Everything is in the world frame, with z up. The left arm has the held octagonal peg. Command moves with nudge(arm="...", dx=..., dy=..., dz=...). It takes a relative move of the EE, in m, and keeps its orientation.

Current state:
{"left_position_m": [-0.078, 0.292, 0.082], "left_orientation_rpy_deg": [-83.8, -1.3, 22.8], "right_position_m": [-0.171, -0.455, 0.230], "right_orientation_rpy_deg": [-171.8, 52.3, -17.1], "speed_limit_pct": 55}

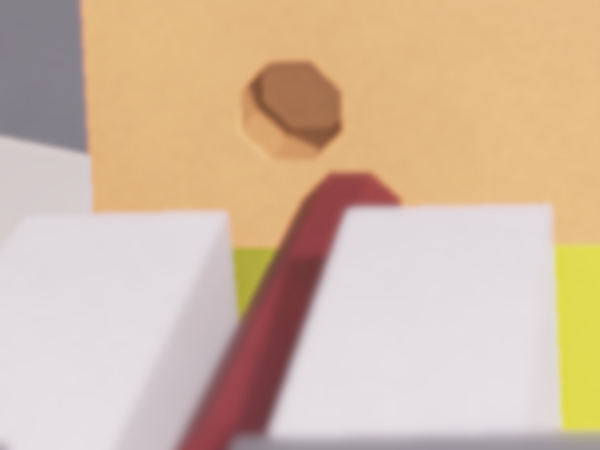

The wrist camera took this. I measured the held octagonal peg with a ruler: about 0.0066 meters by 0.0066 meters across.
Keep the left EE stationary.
nudge(arm="left", dx=0.000, dy=0.000, dz=0.000)
